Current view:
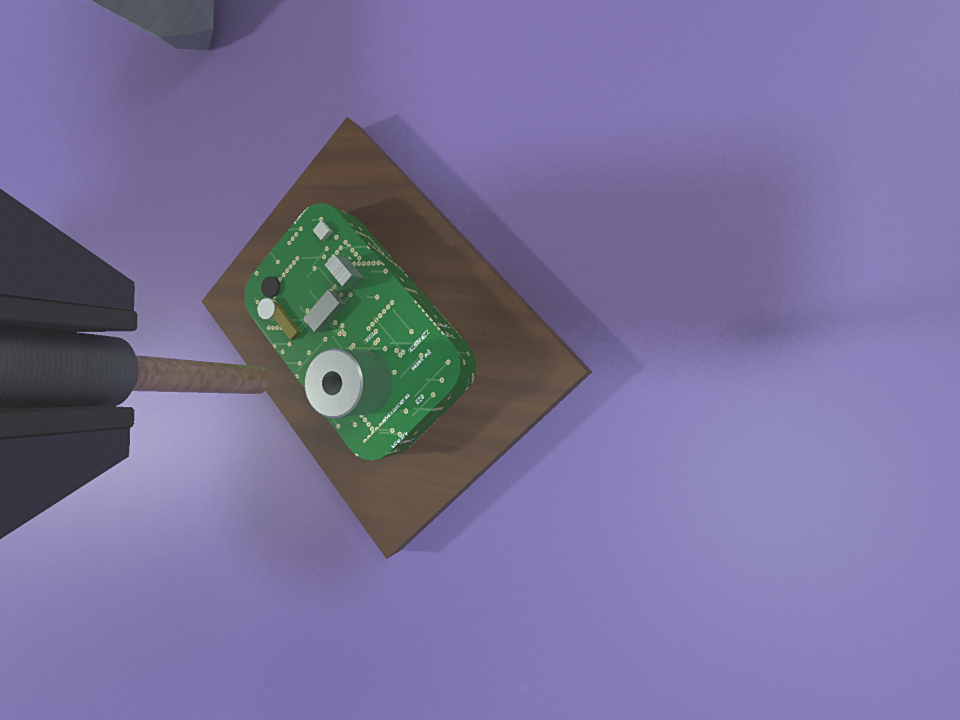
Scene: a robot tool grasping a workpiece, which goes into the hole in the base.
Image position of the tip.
[259, 380]

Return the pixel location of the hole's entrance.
[332, 383]

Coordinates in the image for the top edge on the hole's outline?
[332, 371]

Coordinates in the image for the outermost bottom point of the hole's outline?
[332, 395]

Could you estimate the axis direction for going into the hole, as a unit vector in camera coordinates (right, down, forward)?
[0.36, 0.03, 0.93]

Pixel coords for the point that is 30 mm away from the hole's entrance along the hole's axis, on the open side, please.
[212, 384]

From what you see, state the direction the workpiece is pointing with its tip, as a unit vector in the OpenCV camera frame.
[0.35, 0.08, 0.93]

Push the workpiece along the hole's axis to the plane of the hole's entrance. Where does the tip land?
[330, 379]

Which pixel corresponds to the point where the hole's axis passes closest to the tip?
[261, 384]

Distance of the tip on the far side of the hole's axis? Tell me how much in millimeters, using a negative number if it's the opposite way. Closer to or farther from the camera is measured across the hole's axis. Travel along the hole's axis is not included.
0

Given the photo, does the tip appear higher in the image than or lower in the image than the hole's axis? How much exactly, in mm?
1 mm higher

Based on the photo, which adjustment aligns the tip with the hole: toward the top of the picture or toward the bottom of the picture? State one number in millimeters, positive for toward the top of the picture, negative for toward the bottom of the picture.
-1
